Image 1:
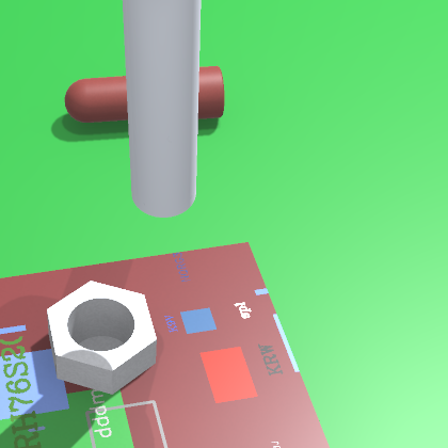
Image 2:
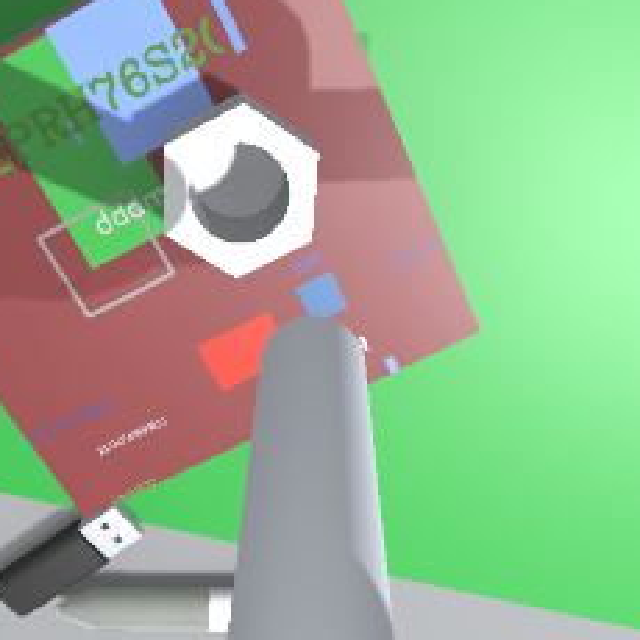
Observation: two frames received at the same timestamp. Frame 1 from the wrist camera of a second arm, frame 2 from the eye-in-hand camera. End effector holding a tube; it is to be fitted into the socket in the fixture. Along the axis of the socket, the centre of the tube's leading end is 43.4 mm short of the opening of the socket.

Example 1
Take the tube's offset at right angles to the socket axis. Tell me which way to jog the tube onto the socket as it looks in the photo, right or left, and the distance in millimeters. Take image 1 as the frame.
Left, 15 millimeters

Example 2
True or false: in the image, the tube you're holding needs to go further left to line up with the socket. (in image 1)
True

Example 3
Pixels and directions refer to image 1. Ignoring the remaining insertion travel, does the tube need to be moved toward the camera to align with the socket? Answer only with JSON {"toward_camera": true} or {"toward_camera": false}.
{"toward_camera": true}

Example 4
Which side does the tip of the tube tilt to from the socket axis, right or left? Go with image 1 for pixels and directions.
right

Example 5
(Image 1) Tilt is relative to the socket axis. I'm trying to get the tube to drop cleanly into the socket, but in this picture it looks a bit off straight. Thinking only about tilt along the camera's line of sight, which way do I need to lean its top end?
Away from the camera
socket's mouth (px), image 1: (101, 324)
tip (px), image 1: (163, 192)
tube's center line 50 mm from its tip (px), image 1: (161, 31)
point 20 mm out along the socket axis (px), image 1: (100, 273)
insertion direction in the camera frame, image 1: [0.02, 0.71, 0.70]
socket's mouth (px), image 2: (240, 194)
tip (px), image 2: (312, 365)
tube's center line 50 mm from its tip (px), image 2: (311, 559)
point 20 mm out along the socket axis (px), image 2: (244, 228)
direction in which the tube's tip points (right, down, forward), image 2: [0.02, -0.50, 0.86]
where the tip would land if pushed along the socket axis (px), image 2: (290, 267)
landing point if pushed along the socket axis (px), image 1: (158, 309)

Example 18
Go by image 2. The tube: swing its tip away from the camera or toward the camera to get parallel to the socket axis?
toward

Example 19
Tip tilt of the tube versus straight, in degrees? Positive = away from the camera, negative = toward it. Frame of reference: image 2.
+2°
